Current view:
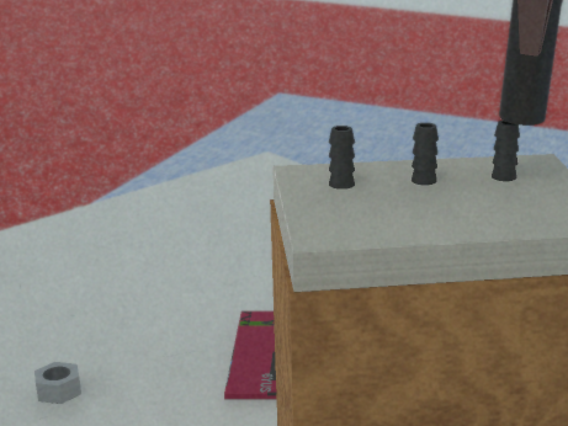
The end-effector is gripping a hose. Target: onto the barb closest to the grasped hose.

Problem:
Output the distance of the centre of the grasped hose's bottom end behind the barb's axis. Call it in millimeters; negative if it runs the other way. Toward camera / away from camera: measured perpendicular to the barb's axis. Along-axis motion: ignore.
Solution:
-1
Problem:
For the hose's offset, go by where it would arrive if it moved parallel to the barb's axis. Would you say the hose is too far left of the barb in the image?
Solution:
No
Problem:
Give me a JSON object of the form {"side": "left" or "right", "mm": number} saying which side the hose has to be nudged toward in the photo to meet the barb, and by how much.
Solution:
{"side": "left", "mm": 4}
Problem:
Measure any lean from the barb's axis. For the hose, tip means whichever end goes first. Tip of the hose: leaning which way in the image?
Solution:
Left
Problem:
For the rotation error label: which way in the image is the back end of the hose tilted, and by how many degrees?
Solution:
Right, 3°
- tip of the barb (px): [508, 122]
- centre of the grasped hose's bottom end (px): [521, 118]
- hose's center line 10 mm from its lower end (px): [526, 83]
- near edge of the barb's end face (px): [507, 125]
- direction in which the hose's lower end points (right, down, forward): [-0.07, 0.89, 0.46]
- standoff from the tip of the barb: 2 mm
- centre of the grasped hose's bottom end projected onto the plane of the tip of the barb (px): [521, 124]
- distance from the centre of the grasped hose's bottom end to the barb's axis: 4 mm
